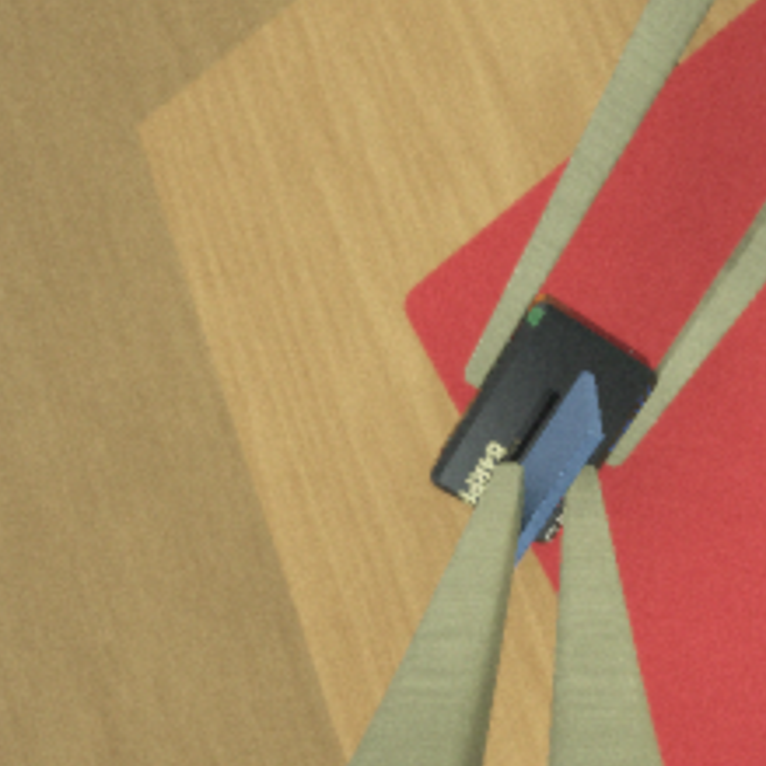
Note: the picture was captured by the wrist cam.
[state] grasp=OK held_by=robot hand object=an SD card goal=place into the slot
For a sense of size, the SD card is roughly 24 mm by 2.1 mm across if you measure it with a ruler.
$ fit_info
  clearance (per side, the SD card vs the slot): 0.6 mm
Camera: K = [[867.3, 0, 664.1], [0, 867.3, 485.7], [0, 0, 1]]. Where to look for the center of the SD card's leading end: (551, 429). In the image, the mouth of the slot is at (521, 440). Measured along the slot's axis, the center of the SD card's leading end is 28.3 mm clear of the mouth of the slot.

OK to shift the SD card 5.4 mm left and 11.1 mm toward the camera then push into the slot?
Not yet. That move goes the wrong way. Tilt the SD card's rear end 3° toward the camera, pivoting on its leading end. Move the SD card 5.4 mm left and 11.1 mm away from the camera. Then guide it straight in.

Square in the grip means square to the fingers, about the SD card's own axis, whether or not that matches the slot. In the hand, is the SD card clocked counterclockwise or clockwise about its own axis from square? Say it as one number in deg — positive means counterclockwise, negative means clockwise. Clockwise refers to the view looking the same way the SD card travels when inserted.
-32

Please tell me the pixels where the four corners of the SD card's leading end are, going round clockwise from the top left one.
(583, 369), (594, 376), (521, 486), (510, 480)

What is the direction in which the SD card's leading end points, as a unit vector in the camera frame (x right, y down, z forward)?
[-0.11, -0.38, 0.92]

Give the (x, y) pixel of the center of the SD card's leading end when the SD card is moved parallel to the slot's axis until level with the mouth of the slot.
(552, 391)

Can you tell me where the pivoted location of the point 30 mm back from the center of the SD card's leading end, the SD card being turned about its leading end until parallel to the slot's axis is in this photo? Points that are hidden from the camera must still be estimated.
(551, 488)

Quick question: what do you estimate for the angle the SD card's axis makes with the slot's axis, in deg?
3°
